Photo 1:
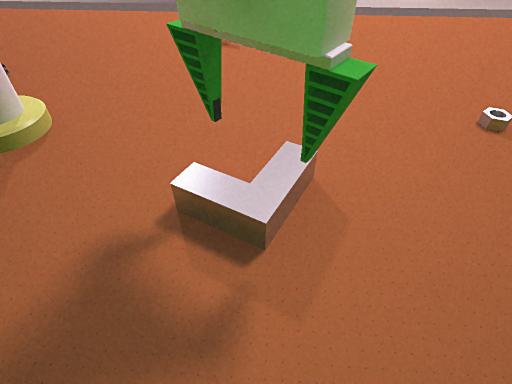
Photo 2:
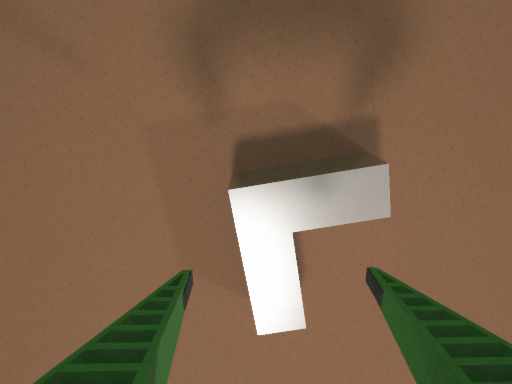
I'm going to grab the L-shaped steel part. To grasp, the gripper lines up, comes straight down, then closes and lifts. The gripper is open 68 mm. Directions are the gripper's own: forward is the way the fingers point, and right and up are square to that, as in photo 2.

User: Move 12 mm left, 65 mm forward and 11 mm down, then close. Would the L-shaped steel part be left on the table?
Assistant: No.

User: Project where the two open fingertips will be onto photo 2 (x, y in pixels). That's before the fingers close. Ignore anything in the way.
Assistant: (193, 230) and (307, 229)

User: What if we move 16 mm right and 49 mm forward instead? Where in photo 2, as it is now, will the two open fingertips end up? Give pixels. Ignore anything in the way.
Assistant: (237, 224) and (363, 222)

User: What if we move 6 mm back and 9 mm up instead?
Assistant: (188, 265) and (374, 263)
